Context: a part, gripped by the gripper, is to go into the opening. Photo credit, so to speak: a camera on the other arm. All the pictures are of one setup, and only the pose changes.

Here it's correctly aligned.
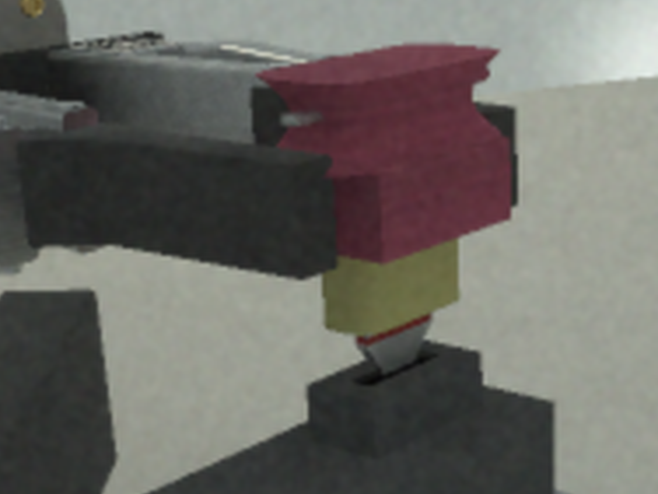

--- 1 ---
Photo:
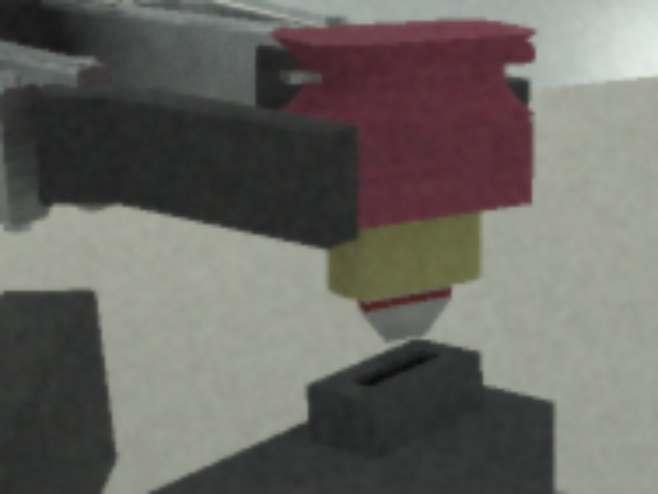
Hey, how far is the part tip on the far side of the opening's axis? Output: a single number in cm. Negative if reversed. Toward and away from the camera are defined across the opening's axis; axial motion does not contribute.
0.20
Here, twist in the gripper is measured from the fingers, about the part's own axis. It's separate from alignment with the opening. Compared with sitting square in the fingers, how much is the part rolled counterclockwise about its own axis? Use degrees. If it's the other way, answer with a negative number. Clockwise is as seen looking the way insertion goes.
-20.6
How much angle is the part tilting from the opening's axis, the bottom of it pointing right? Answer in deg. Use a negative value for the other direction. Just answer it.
-2.6
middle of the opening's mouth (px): [396, 368]
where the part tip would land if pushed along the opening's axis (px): [406, 363]

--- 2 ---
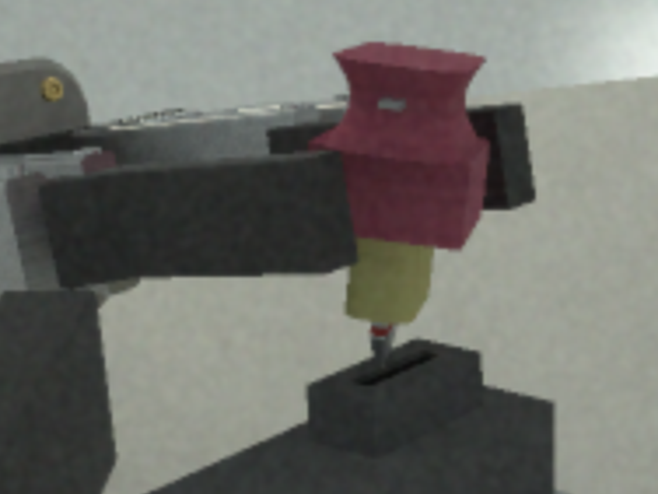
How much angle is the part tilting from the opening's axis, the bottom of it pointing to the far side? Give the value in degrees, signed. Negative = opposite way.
-3.3
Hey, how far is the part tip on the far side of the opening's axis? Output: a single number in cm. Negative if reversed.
0.19
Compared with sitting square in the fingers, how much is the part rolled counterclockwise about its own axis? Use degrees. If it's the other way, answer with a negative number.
30.7
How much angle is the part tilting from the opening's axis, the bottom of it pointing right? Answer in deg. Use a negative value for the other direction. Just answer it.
-8.4
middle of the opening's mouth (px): [396, 368]
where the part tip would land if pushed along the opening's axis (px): [382, 364]

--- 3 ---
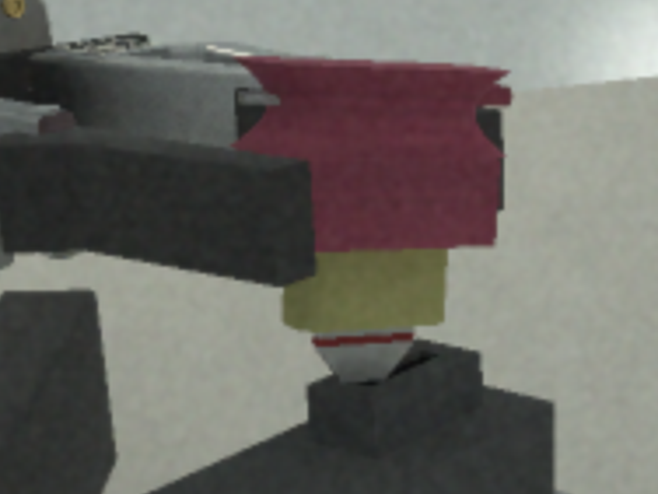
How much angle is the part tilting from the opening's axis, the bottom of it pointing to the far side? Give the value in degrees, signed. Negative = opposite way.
-5.7
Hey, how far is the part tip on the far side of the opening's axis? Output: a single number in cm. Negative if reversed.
-0.68
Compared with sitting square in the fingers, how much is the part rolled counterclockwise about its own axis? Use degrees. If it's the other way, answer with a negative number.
-24.2
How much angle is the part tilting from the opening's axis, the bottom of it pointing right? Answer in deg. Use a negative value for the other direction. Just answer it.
-5.0
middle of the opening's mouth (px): [396, 368]
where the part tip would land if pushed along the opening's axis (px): [362, 384]

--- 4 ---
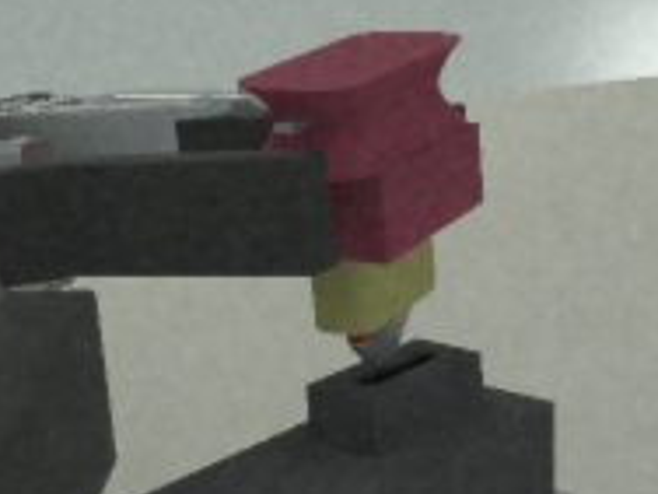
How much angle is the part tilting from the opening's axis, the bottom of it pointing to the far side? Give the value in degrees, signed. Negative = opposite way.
3.3
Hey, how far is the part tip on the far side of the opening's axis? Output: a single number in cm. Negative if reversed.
0.08
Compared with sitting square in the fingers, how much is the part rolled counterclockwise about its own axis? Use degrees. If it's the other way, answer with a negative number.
0.0
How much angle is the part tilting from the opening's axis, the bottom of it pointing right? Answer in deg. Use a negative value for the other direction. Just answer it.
2.4
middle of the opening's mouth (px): [396, 368]
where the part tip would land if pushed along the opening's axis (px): [383, 367]

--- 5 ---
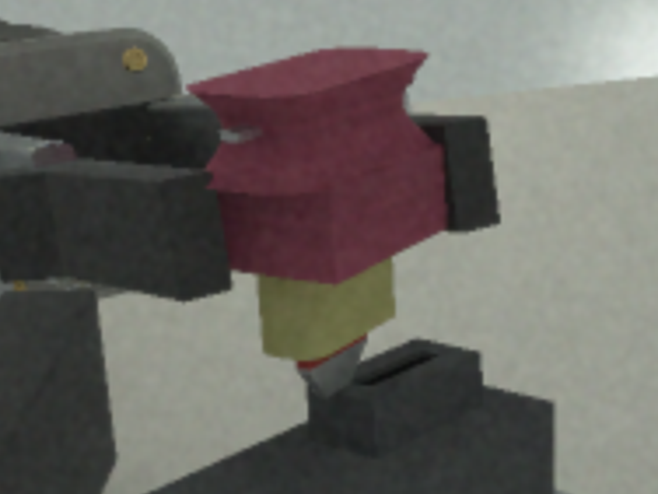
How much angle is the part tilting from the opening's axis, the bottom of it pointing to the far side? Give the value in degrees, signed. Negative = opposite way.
0.7
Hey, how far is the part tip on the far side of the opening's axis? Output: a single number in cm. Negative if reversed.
-1.17
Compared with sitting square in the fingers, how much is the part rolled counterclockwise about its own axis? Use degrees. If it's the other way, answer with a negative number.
27.3
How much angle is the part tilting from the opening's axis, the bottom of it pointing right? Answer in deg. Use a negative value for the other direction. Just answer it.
0.4
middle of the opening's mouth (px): [396, 368]
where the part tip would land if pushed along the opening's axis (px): [335, 396]

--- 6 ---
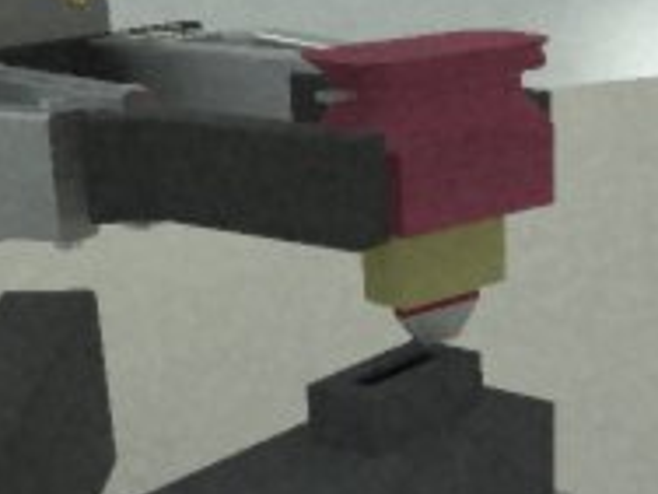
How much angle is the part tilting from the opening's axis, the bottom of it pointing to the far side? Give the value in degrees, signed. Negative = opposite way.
0.0
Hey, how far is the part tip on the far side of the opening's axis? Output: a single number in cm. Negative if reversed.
0.90
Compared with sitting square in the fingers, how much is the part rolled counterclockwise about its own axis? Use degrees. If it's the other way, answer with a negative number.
-11.8
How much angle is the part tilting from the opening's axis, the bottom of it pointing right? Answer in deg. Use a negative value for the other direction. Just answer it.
0.0
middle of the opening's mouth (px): [396, 368]
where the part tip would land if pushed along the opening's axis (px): [439, 348]
